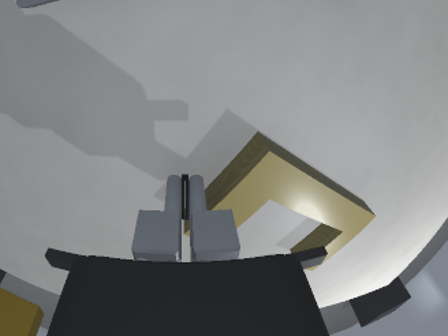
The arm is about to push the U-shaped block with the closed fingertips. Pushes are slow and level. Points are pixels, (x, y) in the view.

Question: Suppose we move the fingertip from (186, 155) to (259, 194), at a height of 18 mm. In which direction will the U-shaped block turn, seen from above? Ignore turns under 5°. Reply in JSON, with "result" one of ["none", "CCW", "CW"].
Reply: {"result": "none"}
